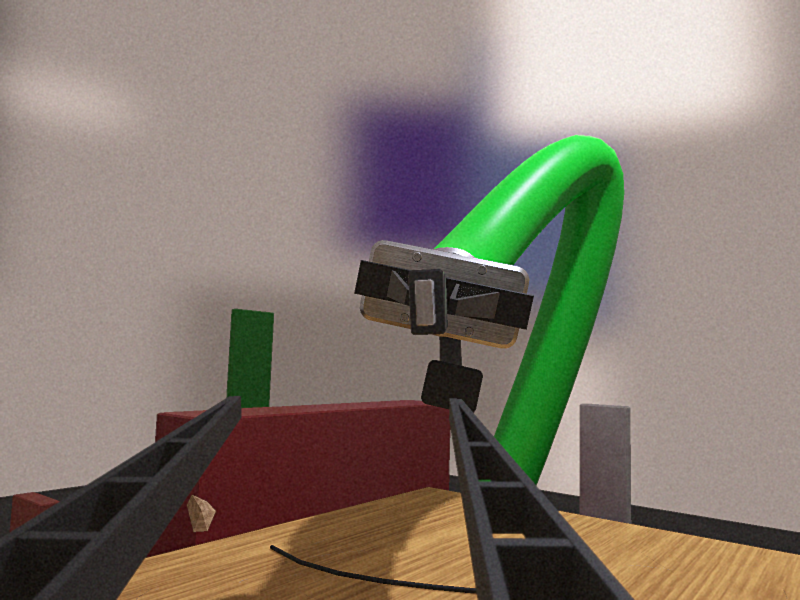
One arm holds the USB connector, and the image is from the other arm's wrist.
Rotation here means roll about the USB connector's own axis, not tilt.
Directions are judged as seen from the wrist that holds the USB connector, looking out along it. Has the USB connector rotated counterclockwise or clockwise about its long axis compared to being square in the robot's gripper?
clockwise

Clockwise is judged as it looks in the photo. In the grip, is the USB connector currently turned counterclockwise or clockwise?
counterclockwise

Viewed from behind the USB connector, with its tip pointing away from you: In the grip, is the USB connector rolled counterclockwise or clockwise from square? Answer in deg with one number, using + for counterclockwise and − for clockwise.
-14.5
